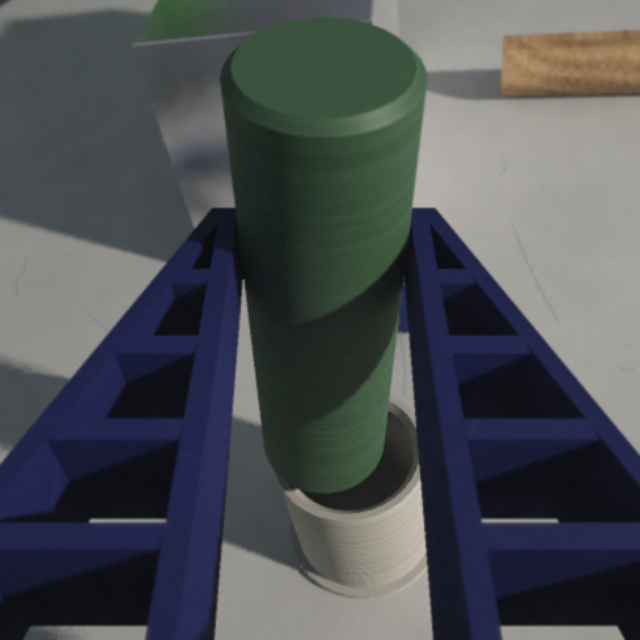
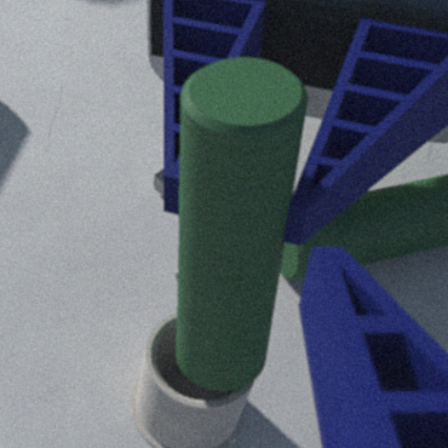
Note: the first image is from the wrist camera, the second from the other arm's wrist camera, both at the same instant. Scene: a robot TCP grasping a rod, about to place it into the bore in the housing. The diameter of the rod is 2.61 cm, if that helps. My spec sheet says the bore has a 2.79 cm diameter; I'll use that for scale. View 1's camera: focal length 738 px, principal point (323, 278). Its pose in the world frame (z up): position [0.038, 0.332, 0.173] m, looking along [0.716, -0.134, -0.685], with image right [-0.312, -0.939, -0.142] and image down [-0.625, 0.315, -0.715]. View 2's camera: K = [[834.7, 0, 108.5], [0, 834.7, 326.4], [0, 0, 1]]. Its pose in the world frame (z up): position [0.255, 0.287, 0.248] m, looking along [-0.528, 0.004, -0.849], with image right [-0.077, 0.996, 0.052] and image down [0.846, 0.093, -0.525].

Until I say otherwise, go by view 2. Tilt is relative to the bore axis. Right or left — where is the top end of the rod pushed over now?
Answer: It is pushed over to the left.

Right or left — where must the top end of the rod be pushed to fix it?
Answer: It must be pushed to the right.

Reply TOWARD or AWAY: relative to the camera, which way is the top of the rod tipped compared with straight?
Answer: AWAY
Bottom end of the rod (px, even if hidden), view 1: (323, 440)
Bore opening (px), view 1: (349, 449)
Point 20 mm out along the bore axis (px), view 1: (338, 394)
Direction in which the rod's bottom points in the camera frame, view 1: [0.00, 0.67, 0.74]
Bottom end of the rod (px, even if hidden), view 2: (220, 356)
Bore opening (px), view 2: (202, 356)
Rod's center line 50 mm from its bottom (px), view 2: (231, 235)
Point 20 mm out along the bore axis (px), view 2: (212, 320)
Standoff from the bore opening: 3.9 mm
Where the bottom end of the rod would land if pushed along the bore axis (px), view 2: (218, 363)
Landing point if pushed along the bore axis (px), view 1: (326, 450)

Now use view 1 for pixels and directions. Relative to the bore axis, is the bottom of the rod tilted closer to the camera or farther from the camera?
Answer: Farther

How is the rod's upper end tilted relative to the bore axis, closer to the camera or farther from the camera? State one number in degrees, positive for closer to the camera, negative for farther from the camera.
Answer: +5.5
